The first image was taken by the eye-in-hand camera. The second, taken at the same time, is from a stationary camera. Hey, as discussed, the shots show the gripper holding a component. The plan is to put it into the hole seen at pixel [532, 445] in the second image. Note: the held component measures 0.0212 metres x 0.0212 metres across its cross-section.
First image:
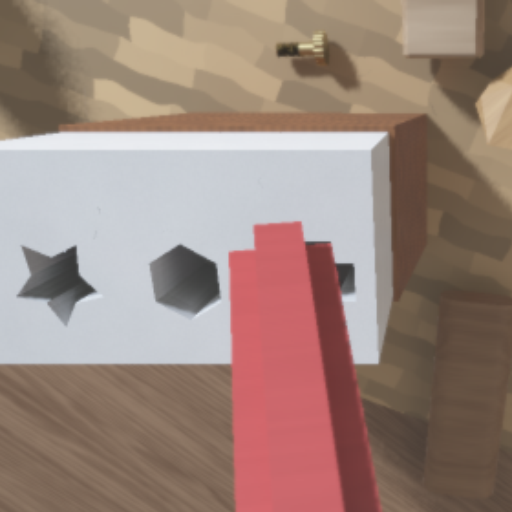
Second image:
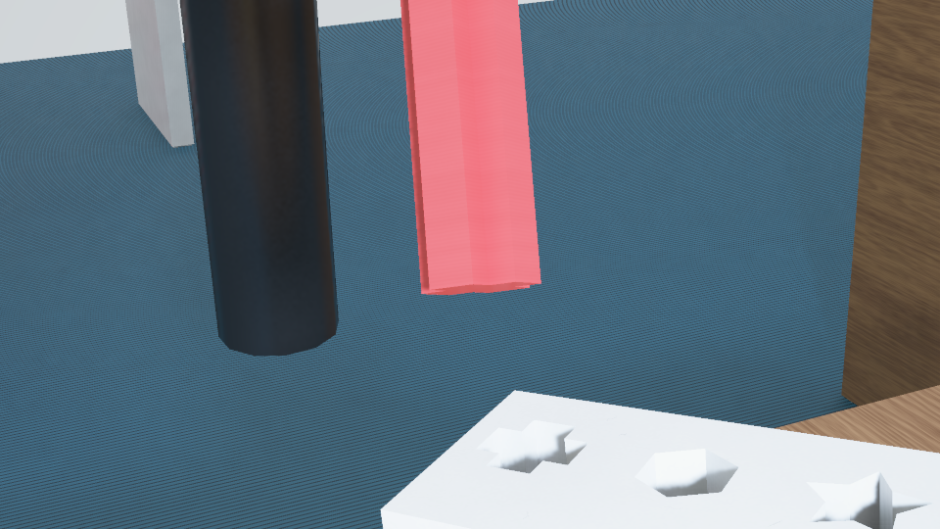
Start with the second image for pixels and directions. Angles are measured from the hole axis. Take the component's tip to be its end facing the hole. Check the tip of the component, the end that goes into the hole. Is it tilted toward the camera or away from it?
Toward the camera
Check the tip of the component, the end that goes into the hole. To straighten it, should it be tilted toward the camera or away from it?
Away from it
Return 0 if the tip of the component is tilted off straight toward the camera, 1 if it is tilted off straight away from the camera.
0
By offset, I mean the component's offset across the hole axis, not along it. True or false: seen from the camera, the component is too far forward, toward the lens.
True
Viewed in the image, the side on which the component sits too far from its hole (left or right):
Left
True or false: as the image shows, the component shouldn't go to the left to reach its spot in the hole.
True
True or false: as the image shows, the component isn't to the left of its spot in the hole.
False
